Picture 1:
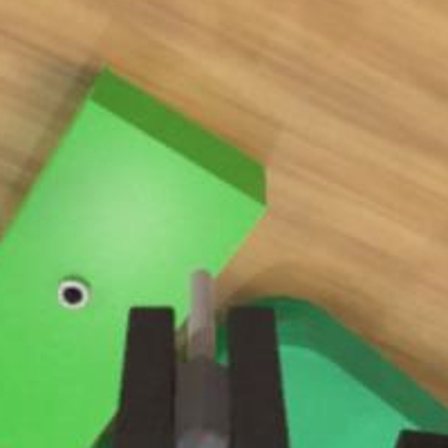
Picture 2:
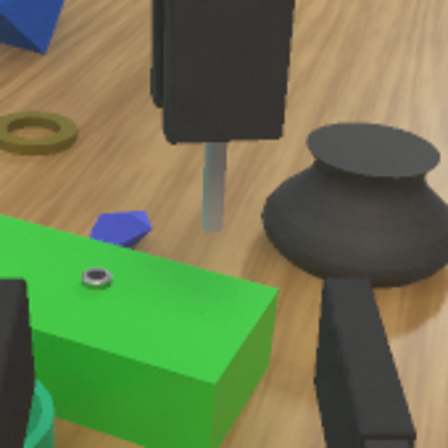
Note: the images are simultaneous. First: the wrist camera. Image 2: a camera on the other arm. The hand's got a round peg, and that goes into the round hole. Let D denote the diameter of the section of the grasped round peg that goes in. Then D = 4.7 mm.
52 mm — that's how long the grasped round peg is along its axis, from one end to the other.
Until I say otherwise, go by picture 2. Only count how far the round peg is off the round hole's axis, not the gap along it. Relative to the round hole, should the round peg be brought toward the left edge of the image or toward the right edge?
It should be brought toward the left edge.
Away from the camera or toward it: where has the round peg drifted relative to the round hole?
Toward it
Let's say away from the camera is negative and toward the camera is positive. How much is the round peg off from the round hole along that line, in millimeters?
+28 mm
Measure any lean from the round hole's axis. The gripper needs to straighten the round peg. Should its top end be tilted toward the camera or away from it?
away
